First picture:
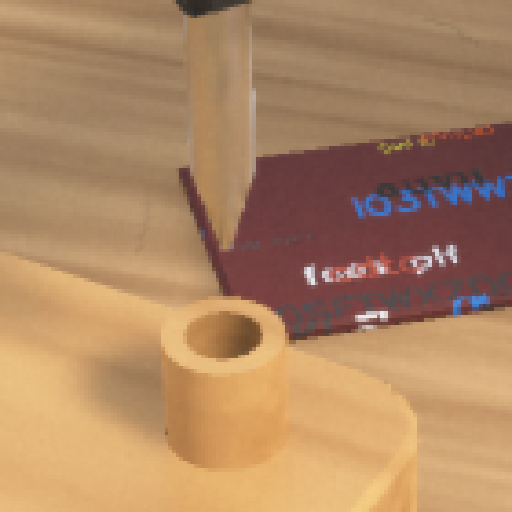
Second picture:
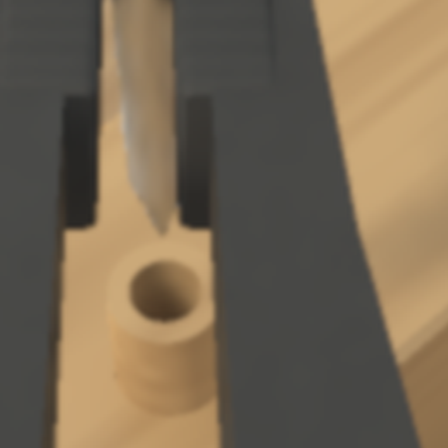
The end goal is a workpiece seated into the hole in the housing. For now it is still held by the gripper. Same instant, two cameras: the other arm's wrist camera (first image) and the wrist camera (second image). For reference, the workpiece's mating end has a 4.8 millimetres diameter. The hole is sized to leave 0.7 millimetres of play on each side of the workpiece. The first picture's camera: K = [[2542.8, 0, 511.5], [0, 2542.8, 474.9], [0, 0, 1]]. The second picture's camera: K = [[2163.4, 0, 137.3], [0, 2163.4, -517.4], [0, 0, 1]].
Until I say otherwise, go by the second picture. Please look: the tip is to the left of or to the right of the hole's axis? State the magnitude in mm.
0 mm
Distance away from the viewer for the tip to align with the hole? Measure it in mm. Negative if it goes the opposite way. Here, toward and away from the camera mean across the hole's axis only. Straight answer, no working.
1
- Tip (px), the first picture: [226, 248]
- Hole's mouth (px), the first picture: [223, 335]
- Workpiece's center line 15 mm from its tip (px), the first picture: [219, 77]
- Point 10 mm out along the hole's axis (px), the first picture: [218, 229]
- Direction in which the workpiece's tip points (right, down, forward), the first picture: [-0.04, 0.76, 0.65]
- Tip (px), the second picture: [162, 232]
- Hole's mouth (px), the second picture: [165, 291]
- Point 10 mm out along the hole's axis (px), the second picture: [158, 210]
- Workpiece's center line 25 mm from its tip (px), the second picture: [144, 10]
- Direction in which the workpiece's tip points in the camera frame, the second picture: [0.06, 0.84, 0.54]
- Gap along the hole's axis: 8 mm
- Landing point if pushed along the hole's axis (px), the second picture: [167, 296]
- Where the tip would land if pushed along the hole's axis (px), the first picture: [229, 332]
